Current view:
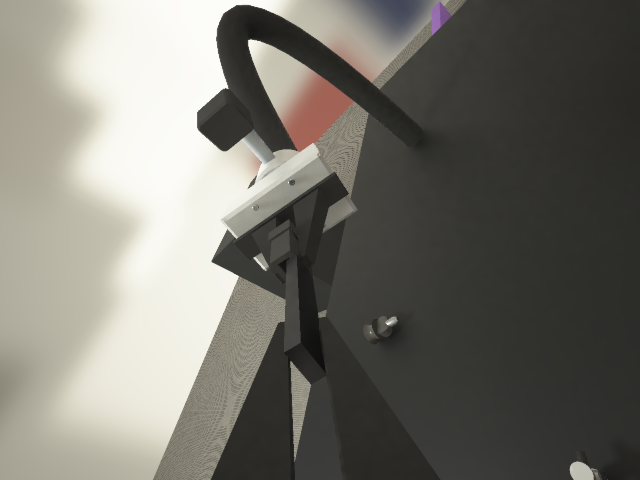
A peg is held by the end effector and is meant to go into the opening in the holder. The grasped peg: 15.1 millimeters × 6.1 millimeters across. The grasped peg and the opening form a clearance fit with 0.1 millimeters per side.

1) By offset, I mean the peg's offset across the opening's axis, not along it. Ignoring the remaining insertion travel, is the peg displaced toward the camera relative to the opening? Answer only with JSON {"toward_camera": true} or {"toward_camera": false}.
{"toward_camera": true}
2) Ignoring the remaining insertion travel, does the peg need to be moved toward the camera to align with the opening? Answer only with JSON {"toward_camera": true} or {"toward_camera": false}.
{"toward_camera": false}
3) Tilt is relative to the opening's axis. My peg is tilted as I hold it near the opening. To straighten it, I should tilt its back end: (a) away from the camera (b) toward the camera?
a
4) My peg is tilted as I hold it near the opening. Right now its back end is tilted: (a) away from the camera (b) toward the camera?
b
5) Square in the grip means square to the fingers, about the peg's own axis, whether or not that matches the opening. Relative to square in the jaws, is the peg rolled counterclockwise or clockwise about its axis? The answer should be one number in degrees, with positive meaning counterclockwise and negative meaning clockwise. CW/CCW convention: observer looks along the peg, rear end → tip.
+28.4
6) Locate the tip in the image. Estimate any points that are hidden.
(299, 268)
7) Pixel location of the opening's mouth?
(292, 271)
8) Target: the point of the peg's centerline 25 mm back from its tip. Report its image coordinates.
(301, 291)
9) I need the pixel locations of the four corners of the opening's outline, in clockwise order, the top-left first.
(278, 264), (288, 258), (305, 278), (295, 284)
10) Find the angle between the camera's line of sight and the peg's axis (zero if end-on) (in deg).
24.4
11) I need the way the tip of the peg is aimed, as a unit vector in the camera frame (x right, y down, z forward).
[-0.09, -0.33, 0.94]
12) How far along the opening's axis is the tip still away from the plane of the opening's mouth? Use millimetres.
1.8 mm
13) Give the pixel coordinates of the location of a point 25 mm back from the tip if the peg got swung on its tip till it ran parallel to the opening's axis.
(302, 295)
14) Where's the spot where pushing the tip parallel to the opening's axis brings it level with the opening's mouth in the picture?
(299, 266)
